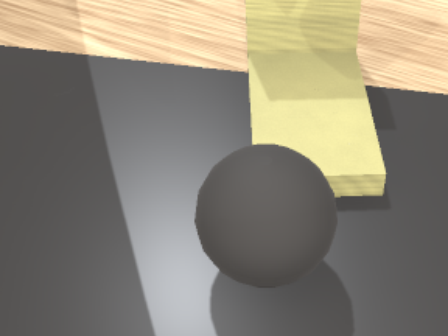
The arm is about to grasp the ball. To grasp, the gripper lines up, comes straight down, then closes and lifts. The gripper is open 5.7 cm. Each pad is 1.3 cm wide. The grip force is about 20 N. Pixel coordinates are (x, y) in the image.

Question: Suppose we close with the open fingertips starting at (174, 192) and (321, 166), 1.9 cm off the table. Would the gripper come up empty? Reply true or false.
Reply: true
